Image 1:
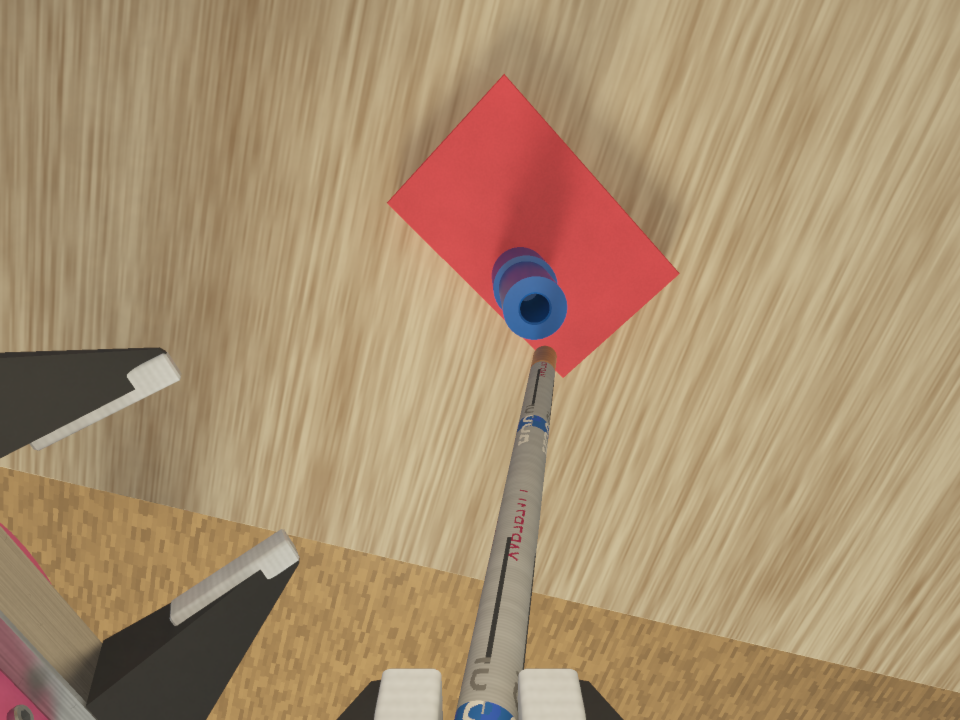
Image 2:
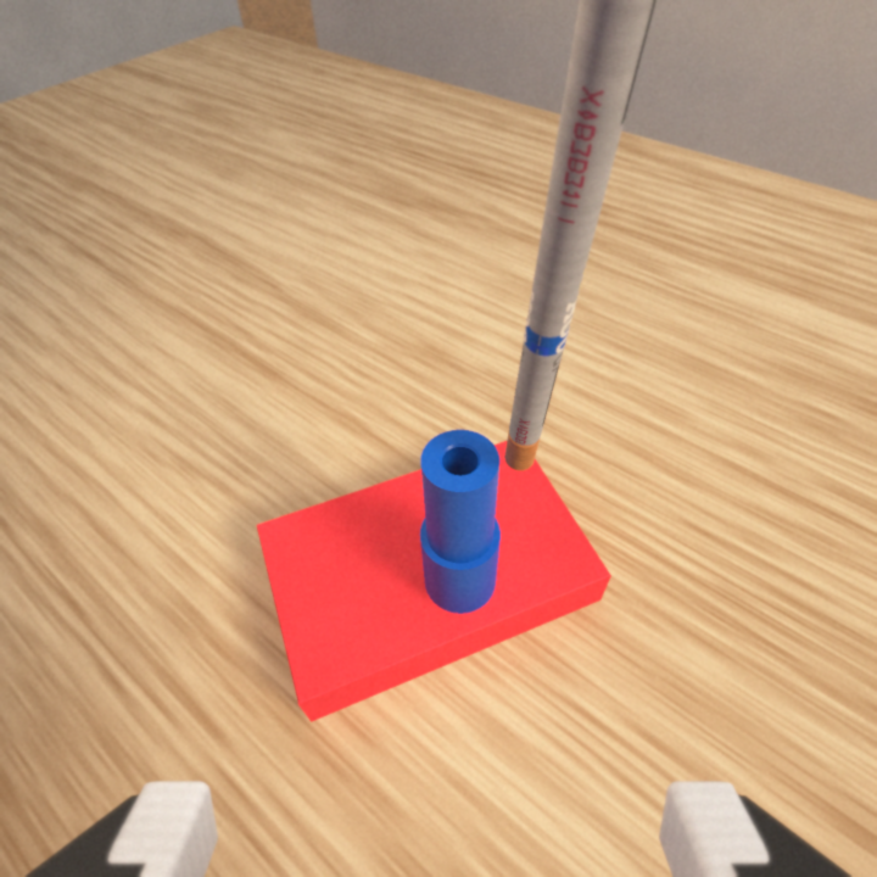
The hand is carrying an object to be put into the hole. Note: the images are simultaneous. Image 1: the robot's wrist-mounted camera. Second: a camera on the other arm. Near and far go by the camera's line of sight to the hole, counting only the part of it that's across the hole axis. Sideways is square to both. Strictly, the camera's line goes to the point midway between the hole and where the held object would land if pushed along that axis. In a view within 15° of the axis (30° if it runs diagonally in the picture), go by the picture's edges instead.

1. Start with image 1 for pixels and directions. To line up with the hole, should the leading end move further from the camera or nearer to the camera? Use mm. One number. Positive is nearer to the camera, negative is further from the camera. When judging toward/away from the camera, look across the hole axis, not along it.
14

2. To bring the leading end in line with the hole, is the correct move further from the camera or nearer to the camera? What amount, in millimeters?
nearer, 14 mm
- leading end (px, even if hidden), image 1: [545, 355]
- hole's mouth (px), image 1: [535, 308]
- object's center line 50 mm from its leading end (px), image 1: [531, 440]
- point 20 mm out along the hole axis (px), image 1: [542, 325]
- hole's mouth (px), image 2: [460, 459]
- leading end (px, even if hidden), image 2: [519, 459]
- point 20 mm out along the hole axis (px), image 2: [460, 402]
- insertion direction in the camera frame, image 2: [0.03, 0.64, 0.77]
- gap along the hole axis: 3 mm
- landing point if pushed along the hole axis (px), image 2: [518, 466]
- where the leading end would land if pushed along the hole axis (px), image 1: [544, 352]
